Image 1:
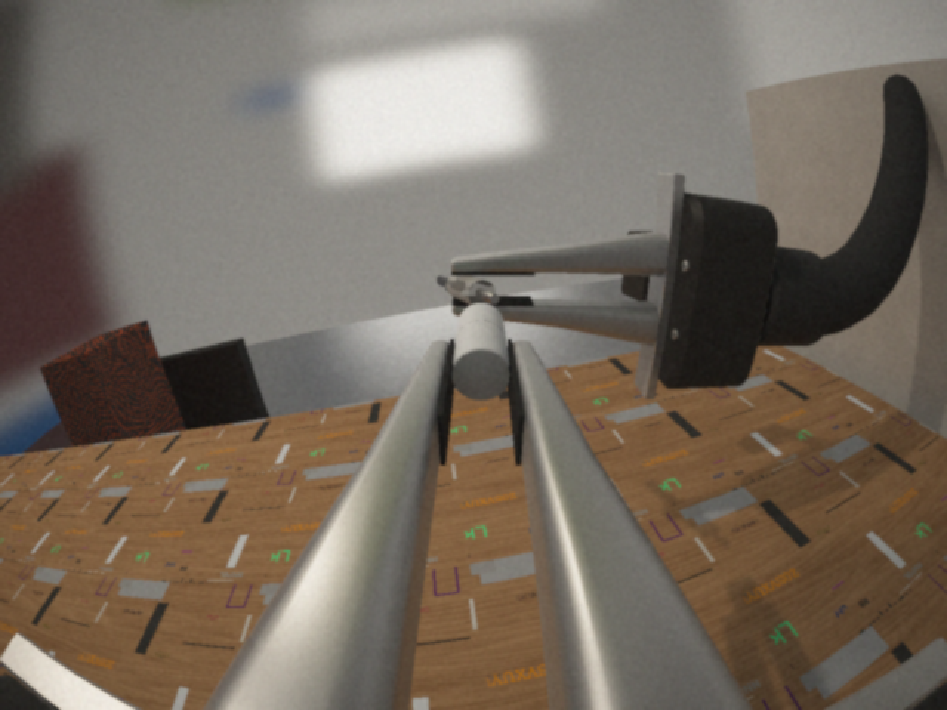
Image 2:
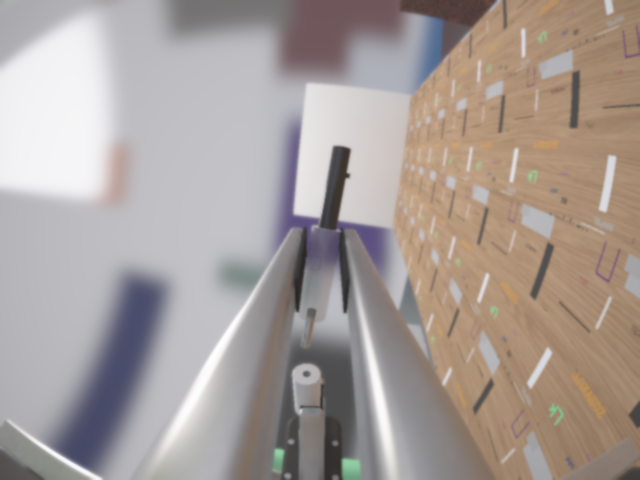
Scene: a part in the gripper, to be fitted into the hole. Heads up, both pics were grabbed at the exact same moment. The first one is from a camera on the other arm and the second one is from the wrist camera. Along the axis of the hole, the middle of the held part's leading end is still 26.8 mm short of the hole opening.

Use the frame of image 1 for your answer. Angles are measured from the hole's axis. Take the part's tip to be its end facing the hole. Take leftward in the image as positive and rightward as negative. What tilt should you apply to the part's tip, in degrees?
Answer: 19°
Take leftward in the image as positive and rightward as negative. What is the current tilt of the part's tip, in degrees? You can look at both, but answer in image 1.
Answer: -19°
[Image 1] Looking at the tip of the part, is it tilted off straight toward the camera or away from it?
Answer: Toward
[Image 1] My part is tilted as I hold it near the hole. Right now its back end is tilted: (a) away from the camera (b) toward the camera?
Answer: a
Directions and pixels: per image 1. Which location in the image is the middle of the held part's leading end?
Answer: [494, 299]
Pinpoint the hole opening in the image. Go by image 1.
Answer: [481, 324]
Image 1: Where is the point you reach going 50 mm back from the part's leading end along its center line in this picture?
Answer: [459, 285]
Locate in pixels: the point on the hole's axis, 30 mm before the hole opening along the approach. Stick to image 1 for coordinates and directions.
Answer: [481, 297]
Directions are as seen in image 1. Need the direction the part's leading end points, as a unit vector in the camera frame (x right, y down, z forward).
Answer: [0.30, 0.25, -0.92]
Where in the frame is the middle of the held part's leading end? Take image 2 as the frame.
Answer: [305, 346]
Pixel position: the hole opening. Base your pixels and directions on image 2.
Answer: [306, 373]
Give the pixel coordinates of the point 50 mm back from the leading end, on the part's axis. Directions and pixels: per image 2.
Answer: [326, 234]
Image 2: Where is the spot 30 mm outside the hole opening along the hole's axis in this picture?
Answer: [306, 333]
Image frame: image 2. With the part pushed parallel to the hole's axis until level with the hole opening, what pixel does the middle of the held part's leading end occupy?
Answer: [305, 381]
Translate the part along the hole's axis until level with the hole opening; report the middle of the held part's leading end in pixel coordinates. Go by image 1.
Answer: [497, 323]
